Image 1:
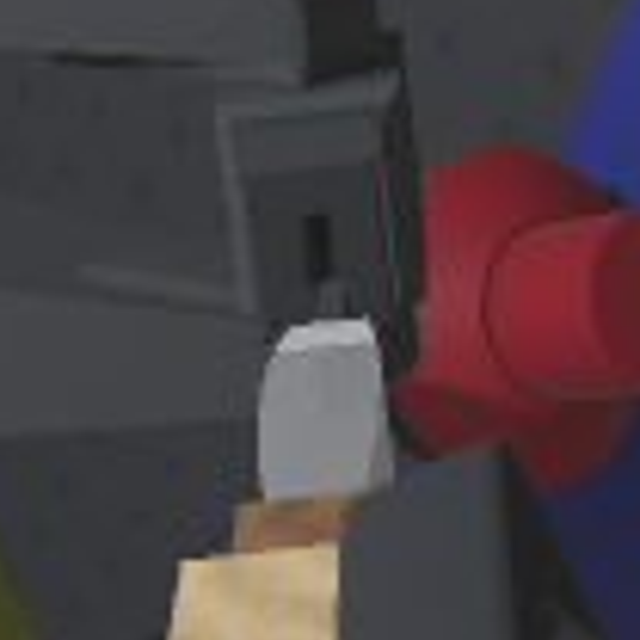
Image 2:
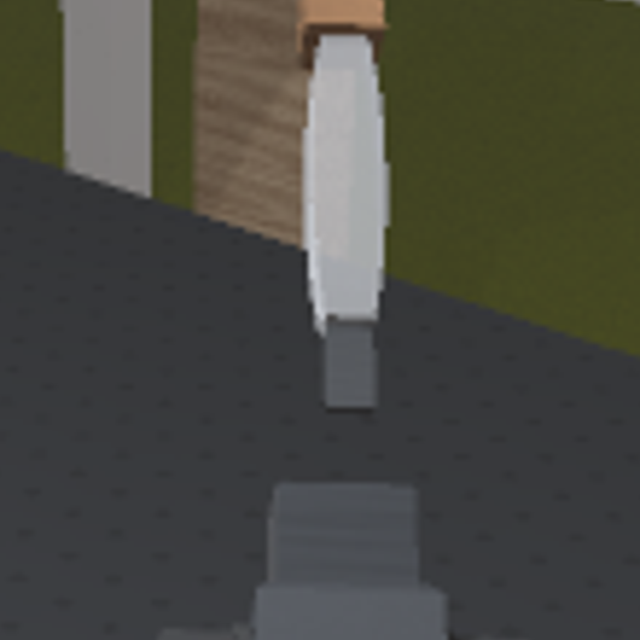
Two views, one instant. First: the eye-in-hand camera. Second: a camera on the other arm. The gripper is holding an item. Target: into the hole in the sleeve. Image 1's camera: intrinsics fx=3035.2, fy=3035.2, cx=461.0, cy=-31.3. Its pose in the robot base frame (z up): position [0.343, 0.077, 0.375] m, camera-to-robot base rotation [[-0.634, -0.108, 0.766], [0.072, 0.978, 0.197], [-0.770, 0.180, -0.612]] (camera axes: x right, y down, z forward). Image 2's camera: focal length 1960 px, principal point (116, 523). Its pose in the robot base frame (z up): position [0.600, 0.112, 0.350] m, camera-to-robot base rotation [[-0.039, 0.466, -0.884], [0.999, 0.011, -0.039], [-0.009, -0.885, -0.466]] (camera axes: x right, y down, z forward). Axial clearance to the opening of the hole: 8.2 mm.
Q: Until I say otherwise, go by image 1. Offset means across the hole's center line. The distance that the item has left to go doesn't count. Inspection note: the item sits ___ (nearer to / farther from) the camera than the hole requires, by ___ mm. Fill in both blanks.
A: Farther from, 0.8 mm
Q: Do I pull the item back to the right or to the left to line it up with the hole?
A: left
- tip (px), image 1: (338, 314)
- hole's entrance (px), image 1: (316, 249)
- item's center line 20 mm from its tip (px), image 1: (328, 452)
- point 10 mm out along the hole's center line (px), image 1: (311, 306)
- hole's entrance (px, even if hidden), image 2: (339, 502)
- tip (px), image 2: (349, 410)
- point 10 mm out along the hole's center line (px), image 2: (336, 382)
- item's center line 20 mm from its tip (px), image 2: (344, 187)
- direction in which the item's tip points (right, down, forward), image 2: [-0.03, 0.91, -0.40]
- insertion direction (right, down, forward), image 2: [-0.03, 0.91, -0.40]
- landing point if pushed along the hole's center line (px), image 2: (352, 509)
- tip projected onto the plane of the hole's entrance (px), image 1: (341, 267)
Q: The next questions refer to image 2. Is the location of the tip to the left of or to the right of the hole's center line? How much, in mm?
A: 0.9 mm right
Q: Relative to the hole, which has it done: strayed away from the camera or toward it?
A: away
